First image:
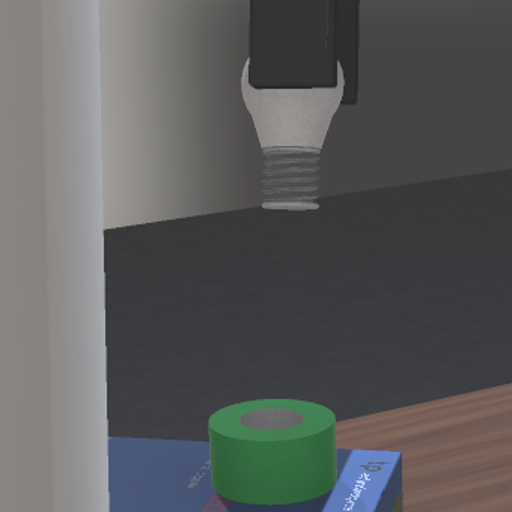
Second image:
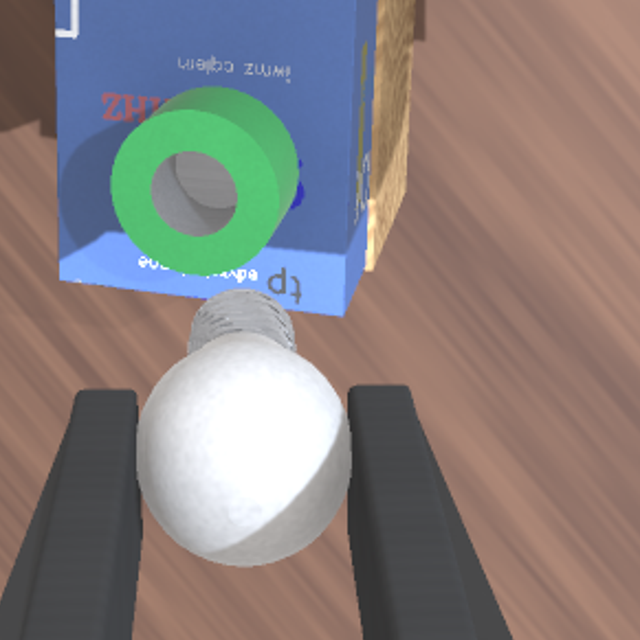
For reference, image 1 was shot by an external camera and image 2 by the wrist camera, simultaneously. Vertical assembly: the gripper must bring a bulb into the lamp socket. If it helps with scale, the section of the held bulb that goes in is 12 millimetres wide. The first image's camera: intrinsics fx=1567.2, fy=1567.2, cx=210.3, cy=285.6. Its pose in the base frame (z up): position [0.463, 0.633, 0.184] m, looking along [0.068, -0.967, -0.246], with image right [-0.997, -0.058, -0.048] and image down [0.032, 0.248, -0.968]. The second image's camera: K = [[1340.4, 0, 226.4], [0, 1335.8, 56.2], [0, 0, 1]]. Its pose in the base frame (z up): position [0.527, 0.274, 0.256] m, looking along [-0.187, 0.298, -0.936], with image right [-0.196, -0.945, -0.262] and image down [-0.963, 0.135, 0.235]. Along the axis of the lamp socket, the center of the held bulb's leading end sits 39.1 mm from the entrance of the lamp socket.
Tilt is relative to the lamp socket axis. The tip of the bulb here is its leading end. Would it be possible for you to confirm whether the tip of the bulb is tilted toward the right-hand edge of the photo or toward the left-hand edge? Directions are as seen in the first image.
It is tilted toward the left-hand edge.

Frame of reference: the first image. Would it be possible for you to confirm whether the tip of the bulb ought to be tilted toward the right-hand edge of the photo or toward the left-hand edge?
It ought to be tilted toward the right-hand edge.
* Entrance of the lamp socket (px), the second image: [193, 194]
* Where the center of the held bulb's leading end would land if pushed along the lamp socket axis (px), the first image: [297, 392]
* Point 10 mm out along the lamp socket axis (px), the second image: [172, 218]
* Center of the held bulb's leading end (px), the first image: [290, 208]
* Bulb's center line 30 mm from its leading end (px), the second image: [244, 478]

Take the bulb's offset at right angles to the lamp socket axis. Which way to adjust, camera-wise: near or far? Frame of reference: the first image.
Near.

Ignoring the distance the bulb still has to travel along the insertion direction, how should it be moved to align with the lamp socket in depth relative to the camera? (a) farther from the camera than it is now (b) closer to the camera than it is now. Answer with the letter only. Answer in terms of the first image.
b
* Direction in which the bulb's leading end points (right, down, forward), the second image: [0.00, -0.24, 0.97]
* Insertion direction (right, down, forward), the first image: [0.05, 0.97, 0.25]
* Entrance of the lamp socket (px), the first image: [271, 419]

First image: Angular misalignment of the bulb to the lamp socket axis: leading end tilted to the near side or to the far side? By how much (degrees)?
Near side, 15 deg

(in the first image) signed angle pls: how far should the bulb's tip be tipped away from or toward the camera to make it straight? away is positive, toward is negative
+15°
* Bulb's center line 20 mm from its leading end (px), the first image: [292, 109]

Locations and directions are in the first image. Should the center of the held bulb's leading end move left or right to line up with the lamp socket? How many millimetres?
Left, 5 mm
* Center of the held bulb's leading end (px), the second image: [241, 334]
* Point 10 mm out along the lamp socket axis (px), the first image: [269, 371]
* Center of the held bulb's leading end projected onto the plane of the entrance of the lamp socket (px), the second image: [311, 214]
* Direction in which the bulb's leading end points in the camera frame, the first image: [-0.02, 1.00, -0.01]

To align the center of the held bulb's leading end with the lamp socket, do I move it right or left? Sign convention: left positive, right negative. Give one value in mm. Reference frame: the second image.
17

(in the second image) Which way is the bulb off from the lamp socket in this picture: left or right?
right
